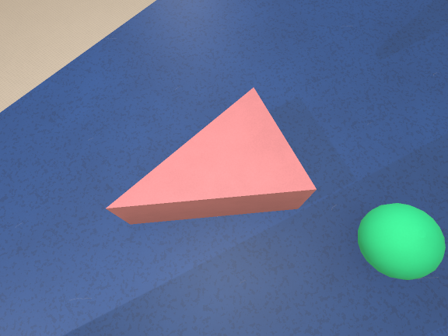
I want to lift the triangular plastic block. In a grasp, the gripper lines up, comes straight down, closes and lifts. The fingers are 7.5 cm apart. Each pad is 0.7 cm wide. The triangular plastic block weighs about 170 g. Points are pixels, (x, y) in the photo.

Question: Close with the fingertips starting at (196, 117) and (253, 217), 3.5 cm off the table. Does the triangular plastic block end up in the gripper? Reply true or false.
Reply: true
